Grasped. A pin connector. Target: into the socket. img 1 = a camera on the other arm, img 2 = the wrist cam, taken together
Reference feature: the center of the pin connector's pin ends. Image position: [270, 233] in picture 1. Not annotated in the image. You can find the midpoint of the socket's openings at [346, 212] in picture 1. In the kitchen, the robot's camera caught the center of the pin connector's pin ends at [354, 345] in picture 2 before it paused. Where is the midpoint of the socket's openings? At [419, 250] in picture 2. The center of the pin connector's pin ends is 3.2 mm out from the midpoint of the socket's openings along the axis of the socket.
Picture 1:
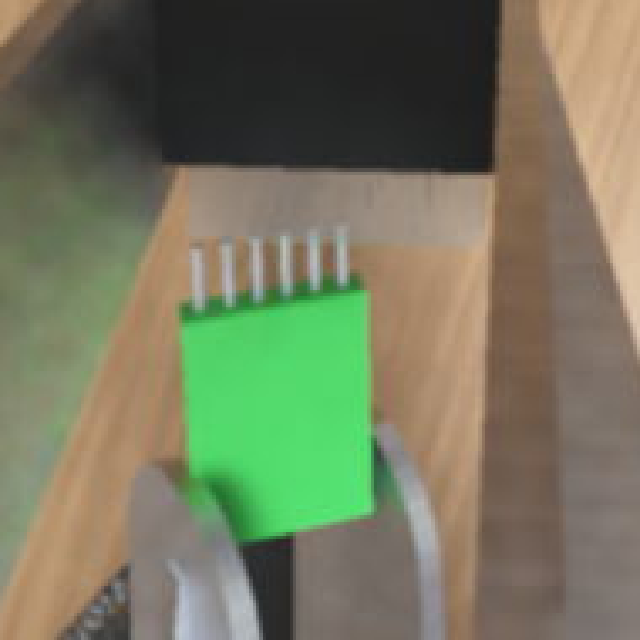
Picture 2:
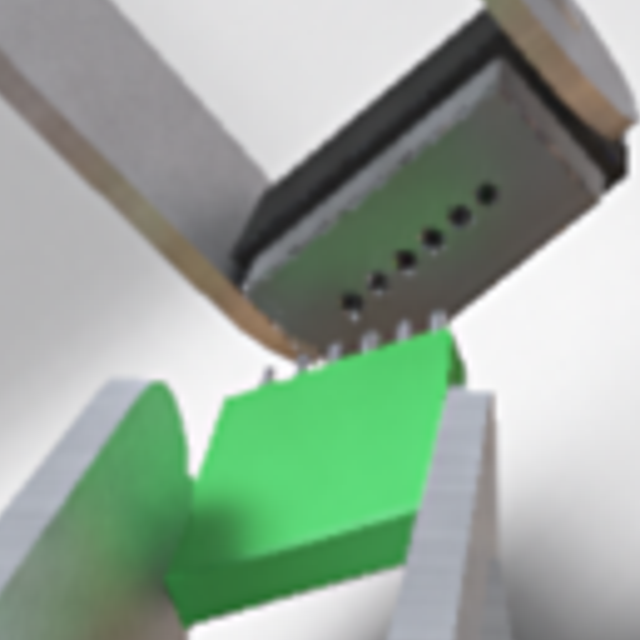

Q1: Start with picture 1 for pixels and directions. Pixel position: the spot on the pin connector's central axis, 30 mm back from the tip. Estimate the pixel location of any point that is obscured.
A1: [282, 520]
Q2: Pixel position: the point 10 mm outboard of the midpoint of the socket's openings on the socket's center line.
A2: [349, 317]
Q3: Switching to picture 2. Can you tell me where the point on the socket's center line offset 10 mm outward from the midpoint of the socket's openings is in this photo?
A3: [406, 300]
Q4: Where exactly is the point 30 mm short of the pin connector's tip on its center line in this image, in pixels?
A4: [307, 566]
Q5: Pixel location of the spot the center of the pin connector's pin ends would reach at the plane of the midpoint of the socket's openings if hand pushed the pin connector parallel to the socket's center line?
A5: [359, 328]
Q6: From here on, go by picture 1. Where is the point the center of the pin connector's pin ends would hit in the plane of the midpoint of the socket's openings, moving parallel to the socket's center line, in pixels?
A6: [268, 199]
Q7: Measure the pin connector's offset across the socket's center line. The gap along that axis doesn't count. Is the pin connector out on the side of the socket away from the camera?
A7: Yes
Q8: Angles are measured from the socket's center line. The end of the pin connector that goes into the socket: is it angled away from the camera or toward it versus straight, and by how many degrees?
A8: Toward the camera, 3°
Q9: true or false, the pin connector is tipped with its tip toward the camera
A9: true
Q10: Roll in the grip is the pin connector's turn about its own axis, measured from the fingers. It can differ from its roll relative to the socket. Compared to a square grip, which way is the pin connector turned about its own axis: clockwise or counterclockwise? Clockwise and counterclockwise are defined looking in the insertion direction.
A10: Counterclockwise
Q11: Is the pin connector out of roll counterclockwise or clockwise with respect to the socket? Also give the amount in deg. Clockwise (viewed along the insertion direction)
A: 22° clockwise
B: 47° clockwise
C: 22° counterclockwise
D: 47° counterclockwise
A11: A
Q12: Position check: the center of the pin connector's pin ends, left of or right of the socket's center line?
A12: Left
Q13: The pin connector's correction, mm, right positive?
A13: 7 mm
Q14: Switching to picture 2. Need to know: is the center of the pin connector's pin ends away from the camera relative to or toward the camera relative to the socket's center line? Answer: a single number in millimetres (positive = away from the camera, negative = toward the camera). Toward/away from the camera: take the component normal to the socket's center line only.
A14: 7
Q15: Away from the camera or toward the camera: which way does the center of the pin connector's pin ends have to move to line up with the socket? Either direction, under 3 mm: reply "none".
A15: Toward
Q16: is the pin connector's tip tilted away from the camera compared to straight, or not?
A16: no
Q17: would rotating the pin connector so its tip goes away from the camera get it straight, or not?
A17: yes
